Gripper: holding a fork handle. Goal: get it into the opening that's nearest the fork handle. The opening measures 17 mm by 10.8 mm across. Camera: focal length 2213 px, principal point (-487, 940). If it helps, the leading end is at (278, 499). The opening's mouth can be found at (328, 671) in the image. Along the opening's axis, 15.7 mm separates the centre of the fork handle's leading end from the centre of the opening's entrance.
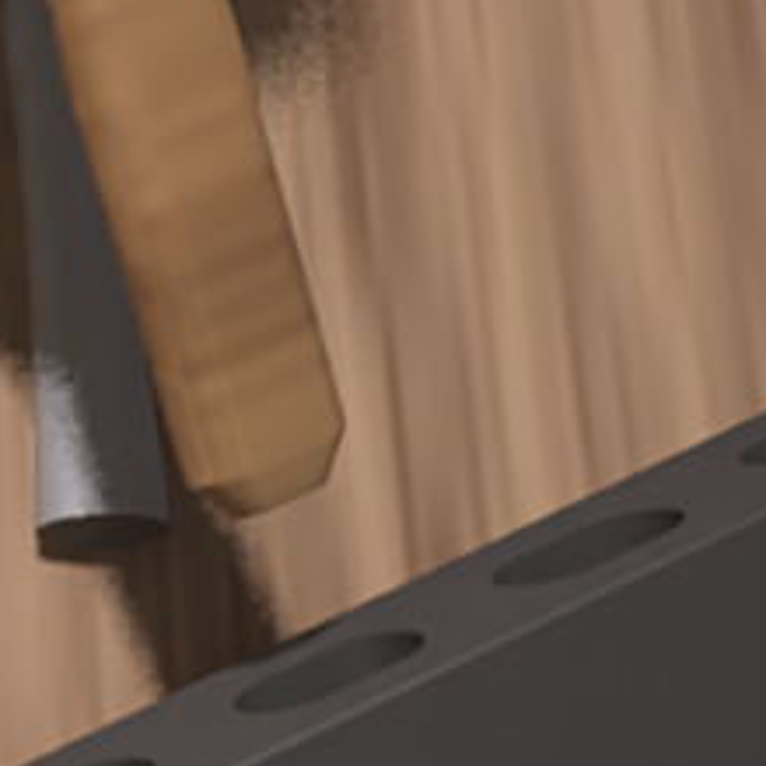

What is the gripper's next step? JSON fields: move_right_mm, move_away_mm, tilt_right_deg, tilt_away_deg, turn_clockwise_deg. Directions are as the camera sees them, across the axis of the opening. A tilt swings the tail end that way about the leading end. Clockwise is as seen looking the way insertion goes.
{"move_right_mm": 0.0, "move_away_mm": 0.0, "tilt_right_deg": 0, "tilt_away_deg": 0, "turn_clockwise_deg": 0}

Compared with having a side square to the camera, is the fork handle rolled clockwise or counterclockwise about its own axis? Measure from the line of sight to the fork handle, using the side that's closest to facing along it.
counterclockwise

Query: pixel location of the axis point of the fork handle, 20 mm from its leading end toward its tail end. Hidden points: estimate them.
(211, 266)

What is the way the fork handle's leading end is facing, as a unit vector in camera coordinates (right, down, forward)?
[0.37, 0.88, 0.29]

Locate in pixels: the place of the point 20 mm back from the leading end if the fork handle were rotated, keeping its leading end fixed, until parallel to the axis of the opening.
(211, 266)

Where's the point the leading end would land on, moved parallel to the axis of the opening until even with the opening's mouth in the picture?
(328, 671)
